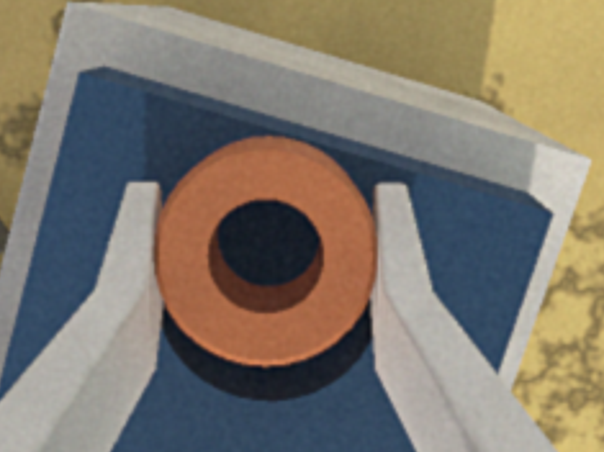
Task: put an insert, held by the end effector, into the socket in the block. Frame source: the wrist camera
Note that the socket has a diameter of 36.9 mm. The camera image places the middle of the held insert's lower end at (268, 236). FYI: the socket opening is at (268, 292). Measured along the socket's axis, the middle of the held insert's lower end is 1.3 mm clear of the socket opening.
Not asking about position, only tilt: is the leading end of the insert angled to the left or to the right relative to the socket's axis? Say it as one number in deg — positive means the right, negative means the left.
-1
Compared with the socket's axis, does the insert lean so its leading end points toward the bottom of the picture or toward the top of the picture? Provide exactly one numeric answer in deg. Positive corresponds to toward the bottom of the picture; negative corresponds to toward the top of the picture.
4
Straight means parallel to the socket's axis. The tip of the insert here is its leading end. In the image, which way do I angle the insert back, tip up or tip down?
Tip up
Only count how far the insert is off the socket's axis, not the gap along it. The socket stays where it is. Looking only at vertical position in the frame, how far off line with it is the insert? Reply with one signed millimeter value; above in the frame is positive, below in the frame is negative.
+9.6 mm
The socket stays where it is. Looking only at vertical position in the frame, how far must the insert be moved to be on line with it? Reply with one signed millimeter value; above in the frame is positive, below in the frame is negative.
-9.6 mm
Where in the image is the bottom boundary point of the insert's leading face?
(269, 333)
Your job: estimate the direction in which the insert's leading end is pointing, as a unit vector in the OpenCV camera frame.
[-0.03, -0.12, 0.99]
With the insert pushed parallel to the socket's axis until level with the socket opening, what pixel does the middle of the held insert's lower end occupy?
(269, 234)
